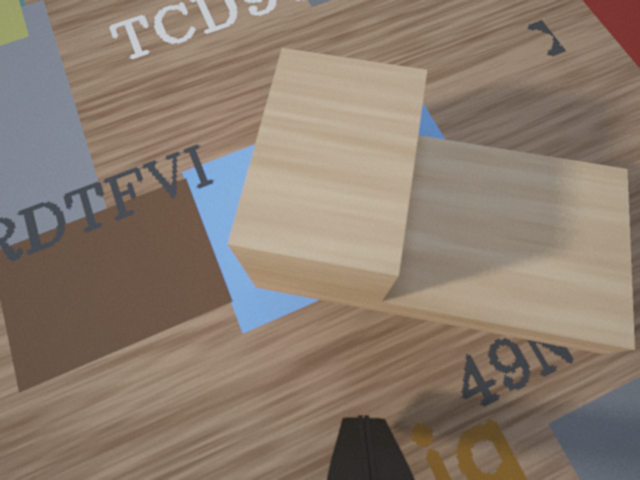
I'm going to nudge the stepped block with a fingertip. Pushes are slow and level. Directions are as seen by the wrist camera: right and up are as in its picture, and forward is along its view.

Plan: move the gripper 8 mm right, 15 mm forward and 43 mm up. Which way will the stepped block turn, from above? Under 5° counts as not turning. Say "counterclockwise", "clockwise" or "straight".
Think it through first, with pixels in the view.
The push goes from [362, 429] to [386, 255].
In the view, it goes mostly up.
The center of mass is at [398, 209]. Projected to the push's height, it's at [394, 218].
The push's line passes through the center of mass.
Pushing up, through the center of mass, slides it with almost no turn.
Answer: straight
